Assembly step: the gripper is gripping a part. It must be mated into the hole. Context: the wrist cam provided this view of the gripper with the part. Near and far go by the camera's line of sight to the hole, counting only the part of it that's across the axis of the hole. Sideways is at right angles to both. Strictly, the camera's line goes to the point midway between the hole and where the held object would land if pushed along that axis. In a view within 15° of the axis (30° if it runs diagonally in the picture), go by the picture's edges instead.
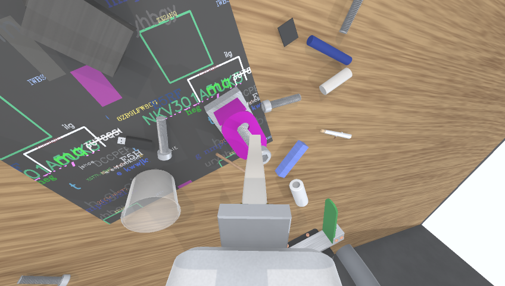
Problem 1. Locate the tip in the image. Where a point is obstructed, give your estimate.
[241, 129]
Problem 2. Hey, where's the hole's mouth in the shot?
[244, 127]
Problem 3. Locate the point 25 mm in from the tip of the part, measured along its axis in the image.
[250, 141]
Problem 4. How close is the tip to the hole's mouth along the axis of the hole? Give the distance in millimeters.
1.9 mm
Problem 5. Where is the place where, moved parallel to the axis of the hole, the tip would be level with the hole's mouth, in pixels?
[240, 128]
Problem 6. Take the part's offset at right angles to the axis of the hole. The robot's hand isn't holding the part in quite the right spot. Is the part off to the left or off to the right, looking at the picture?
It's off to the left.
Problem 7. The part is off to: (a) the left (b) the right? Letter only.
a
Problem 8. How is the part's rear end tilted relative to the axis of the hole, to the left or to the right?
right
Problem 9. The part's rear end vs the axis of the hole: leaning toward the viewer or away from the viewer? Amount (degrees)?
1 deg away
